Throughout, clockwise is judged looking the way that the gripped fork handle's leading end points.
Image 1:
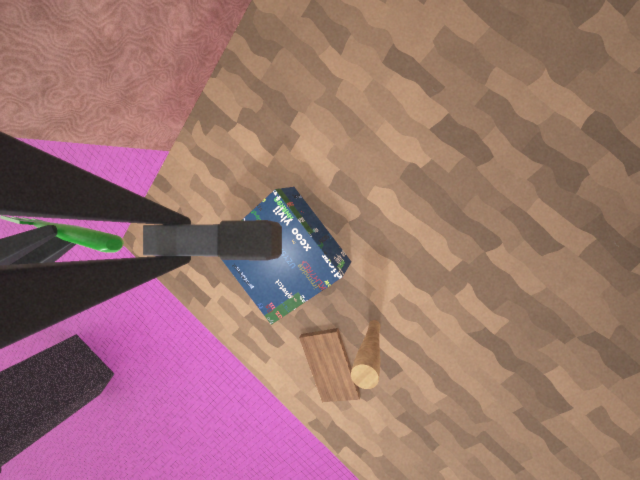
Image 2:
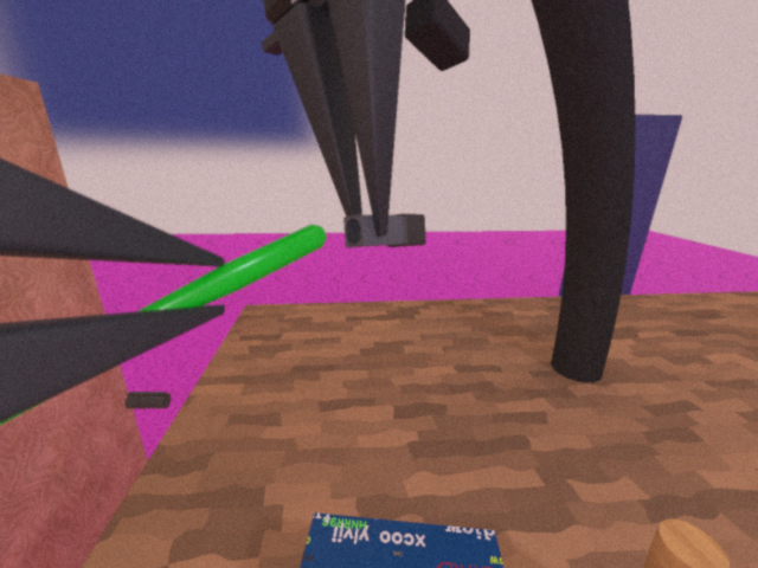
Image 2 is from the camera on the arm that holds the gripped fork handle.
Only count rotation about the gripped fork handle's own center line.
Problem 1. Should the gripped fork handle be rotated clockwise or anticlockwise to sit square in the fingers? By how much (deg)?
3° anticlockwise
